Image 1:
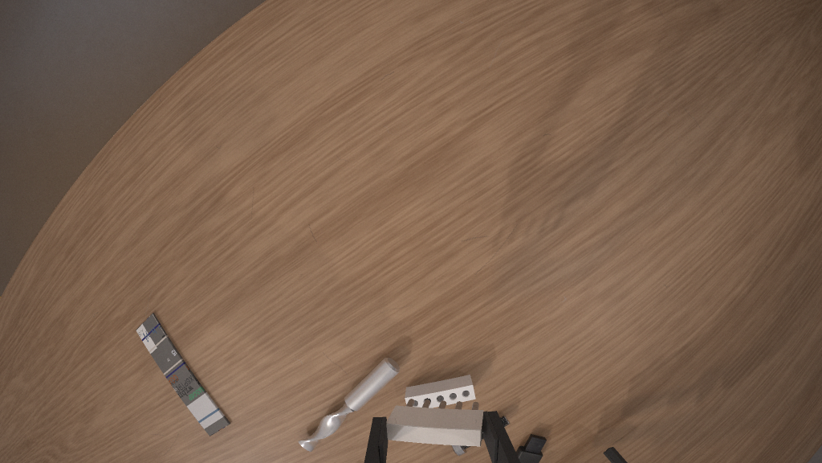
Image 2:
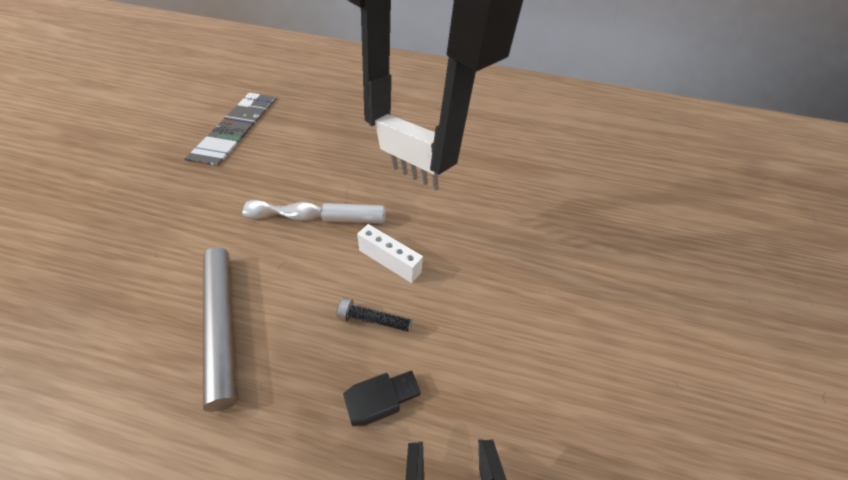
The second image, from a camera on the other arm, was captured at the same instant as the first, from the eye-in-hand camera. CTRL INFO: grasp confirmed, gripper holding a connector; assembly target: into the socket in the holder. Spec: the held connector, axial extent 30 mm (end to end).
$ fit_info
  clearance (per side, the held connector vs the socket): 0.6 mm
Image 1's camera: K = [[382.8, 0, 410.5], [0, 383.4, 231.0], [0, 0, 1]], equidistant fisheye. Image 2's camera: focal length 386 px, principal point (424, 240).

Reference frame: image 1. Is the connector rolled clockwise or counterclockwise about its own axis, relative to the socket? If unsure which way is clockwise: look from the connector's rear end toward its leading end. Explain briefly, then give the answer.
Across its leading end, its midline runs from (408, 401) to (478, 404)
Matched to the socket, that would run from (409, 406) to (478, 399)
So it's rolled about 10° clockwise
Answer: clockwise

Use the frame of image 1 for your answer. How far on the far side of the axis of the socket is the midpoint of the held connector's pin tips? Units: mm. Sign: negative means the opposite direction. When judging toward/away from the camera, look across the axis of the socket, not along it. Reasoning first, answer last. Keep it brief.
Image 1: leading end at (443, 403), socket at (440, 399)
Image 2: leading end at (414, 178), socket at (389, 244)
Let g be the gap along the axis, d the offset away from image 1's camera, and s the offset to the right in image 1
s ≈ 1.5 mm
In image 1 it looks 2.3 mm out along the axis: 0.45 g + 0.89 d - 0.01 s = 2.3
In image 2 it looks 36.0 mm out along the axis: 0.64 g - 0.53 d - 0.56 s = 36.0
Solving: g = 42.1 mm, d = -18.7 mm
Answer: -18.7

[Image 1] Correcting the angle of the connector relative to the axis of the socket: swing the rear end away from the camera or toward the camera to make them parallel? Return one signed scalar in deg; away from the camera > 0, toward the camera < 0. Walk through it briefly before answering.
Leading end at (443, 403)
20 mm back along its center line: (436, 424)
If it were straight, that would be at (444, 423)
The difference has a component of 1.0 px away from the camera
At about 1.86 px/mm, that's 1.0 / 1.86 = 0.5 mm
Its rear end leans asin(0.5 / 20) = 1° that way, so its leading end points toward the camera
Answer: -1

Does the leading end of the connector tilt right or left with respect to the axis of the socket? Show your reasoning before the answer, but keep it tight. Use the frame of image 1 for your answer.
Leading end at (443, 403)
20 mm back along its center line: (436, 424)
If it were straight, that would be at (444, 423)
The difference has a component of 8.4 px left
At about 2.25 px/mm, that's 8.4 / 2.25 = 3.7 mm
Its rear end leans asin(3.7 / 20) = 11° that way, so its leading end points right
Answer: right

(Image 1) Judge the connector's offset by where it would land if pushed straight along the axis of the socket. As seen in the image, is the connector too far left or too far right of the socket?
Too far right

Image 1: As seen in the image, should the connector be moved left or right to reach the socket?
Left
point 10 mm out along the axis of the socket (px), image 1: (440, 406)
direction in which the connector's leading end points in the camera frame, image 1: [0.23, -0.07, 0.97]
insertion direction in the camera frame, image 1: [0.04, -0.03, 1.00]
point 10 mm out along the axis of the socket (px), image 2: (389, 234)
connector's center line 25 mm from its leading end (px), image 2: (409, 136)
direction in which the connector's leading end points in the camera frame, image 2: [0.10, 0.72, 0.68]
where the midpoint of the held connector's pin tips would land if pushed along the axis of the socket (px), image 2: (412, 230)
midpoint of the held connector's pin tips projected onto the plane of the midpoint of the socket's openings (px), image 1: (440, 371)
